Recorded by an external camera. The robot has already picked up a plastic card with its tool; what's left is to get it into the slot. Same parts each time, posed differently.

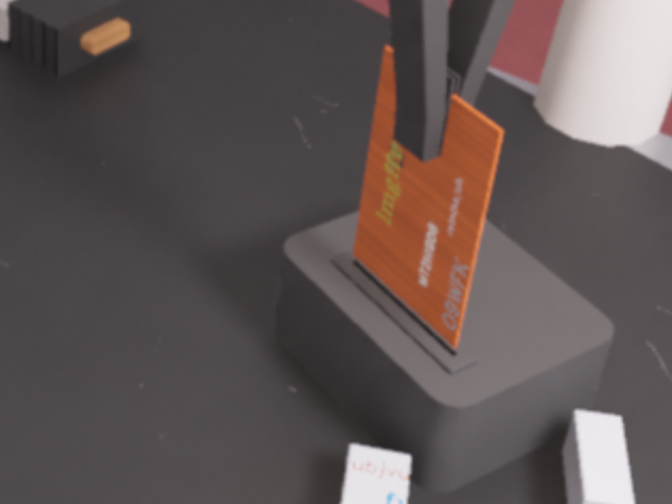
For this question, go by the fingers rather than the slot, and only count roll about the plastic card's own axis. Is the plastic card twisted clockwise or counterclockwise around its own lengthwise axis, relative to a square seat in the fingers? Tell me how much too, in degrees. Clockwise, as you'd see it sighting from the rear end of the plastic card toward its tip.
0°

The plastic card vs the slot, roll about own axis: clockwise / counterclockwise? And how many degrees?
0°

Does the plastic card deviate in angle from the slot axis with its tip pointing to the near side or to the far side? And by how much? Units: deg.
0°

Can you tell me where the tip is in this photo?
(402, 299)

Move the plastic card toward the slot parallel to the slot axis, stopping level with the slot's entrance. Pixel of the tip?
(401, 305)

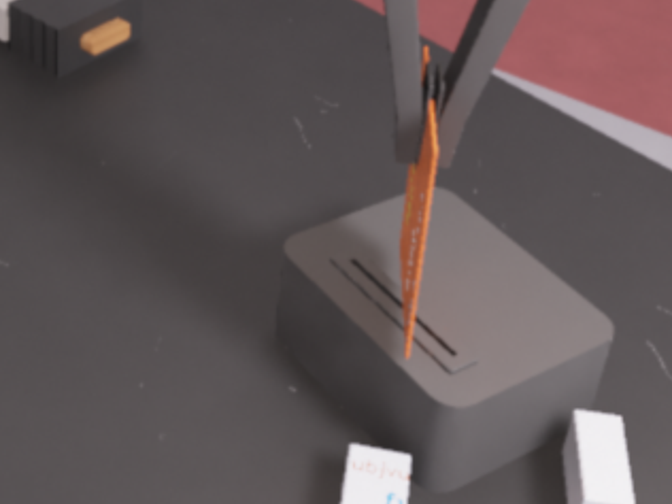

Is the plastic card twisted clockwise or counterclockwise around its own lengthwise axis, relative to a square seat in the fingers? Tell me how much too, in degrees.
0°

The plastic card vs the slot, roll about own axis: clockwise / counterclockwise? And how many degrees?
clockwise, 37°

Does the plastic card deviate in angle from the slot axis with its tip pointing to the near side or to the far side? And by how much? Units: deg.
far side, 4°

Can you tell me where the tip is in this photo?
(403, 299)

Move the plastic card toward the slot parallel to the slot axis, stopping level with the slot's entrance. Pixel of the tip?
(402, 305)

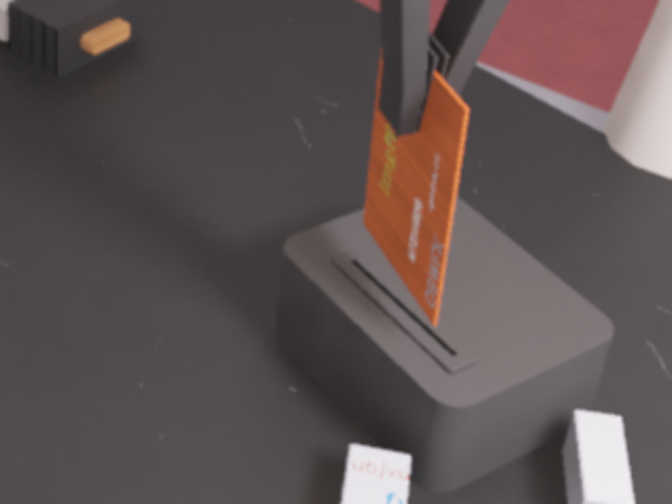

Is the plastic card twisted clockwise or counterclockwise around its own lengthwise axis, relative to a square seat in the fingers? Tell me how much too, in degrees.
0°

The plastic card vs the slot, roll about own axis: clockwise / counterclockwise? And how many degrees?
clockwise, 13°

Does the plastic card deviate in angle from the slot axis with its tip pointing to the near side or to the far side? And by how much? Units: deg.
far side, 2°

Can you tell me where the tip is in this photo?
(398, 272)

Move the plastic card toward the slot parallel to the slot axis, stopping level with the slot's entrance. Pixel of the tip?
(393, 299)

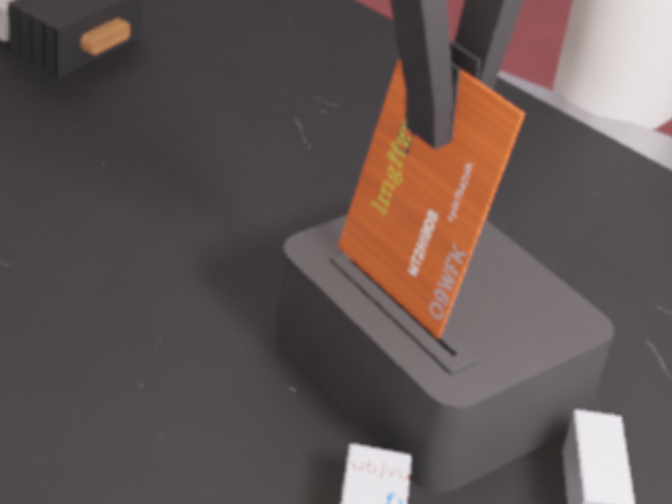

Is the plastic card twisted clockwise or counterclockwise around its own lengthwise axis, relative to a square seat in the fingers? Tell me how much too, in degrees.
0°

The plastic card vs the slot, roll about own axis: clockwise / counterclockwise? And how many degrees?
counterclockwise, 1°

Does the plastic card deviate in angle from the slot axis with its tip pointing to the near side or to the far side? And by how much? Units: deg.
near side, 8°

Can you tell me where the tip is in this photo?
(386, 290)

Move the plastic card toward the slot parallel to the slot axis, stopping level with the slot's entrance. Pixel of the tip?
(386, 291)
